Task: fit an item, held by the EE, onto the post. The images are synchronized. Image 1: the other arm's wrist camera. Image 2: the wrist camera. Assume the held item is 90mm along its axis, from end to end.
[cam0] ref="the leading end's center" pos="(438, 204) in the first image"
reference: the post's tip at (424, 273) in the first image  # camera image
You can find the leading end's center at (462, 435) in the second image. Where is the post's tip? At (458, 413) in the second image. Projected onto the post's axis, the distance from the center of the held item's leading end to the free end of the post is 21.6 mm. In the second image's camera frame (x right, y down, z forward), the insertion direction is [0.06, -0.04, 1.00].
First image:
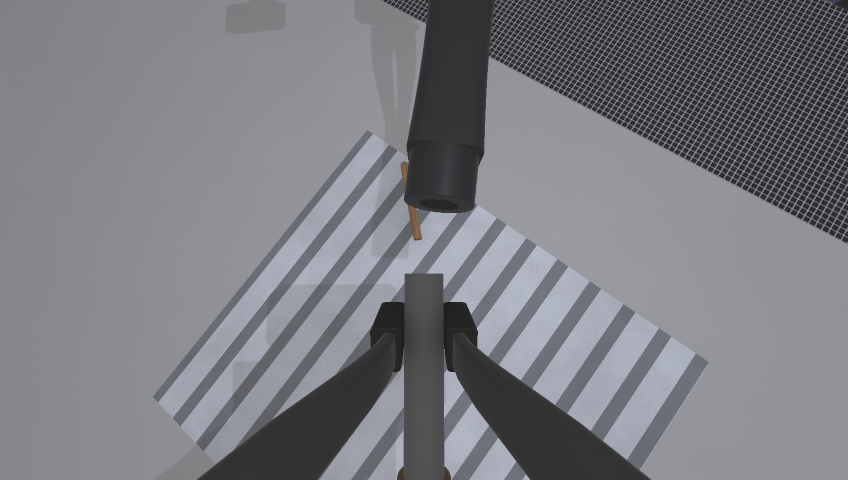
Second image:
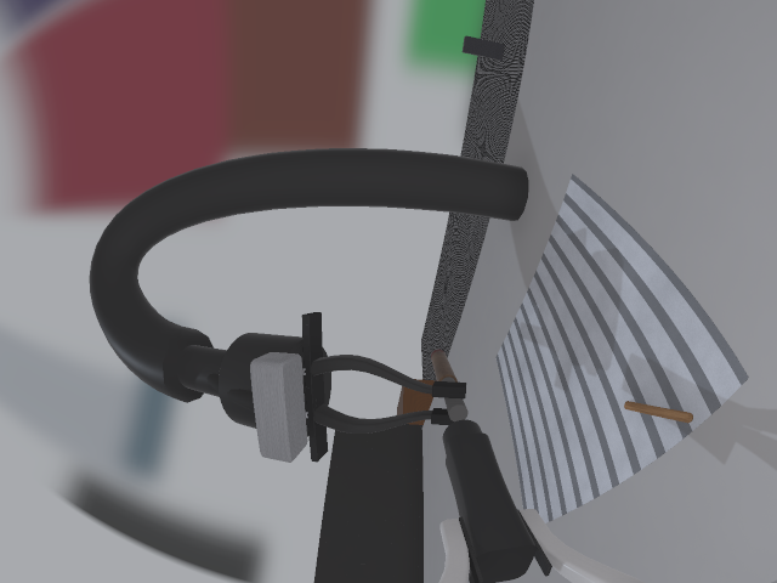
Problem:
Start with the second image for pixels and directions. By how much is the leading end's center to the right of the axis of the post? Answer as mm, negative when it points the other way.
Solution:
-2.1
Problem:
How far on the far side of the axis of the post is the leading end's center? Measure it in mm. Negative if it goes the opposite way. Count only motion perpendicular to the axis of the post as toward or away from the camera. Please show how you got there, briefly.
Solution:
The second image: leading end at (462, 435), post at (458, 413)
The first image: leading end at (438, 204), post at (424, 273)
Let g be the gap along the axis, d the offset away from the second image's camera, and s the offset to the right in the second image
s ≈ -2.1 mm
In the second image it looks 12.9 mm out along the axis: 0.42 g + 0.91 d + 0.01 s = 12.9
In the first image it looks 21.6 mm out along the axis: 1.0 g + 0.01 d + 0.02 s = 21.6
Solving: g = 21.6 mm, d = 4.2 mm
So: 4.2
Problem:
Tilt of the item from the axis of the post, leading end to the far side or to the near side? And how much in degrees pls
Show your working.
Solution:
If it were straight, the item would be seen about 29° from end-on
It's seen about 36° from end-on
Its rear end leans 36 - 29 = 7° to the far side, so its leading end points to the near side
So: near side, 7 deg
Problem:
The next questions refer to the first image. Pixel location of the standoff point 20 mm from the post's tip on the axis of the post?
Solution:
(424, 210)
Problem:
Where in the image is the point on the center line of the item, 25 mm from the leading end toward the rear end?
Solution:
(447, 130)
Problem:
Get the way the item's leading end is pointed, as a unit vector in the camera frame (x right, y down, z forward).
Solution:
[-0.11, 0.98, -0.13]
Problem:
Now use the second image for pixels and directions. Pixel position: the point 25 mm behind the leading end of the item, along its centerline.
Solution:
(470, 462)
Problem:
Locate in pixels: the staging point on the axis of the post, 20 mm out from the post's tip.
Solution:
(463, 427)
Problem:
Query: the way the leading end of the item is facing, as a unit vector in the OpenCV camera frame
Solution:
[0.02, -0.15, 0.99]
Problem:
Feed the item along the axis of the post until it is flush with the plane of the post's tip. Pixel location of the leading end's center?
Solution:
(457, 420)
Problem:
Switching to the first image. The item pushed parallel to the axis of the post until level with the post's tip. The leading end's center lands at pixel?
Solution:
(439, 273)
